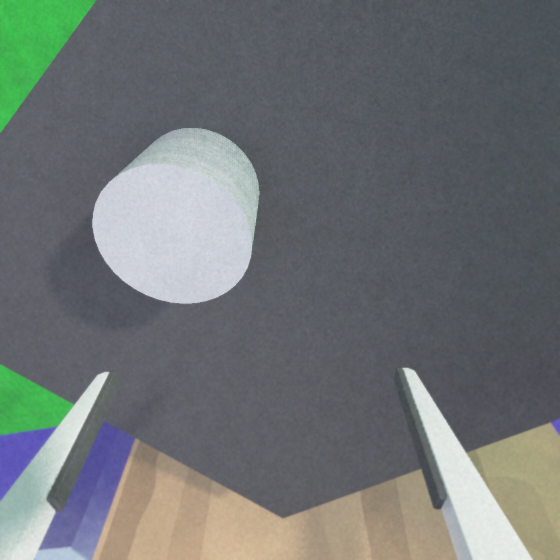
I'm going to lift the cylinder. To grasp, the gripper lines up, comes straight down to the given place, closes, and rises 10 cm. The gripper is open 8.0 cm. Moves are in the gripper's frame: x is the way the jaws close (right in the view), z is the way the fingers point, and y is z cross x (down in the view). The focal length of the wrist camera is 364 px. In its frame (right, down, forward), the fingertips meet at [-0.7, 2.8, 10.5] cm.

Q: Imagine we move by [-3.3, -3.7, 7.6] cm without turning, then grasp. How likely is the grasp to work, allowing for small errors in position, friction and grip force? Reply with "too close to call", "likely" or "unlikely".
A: too close to call

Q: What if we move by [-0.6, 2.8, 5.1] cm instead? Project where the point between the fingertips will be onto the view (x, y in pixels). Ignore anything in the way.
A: [253, 327]

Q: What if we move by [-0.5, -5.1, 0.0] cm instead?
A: [213, 212]

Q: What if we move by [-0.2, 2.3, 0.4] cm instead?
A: [254, 413]

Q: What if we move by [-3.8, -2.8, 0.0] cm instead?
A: [94, 301]
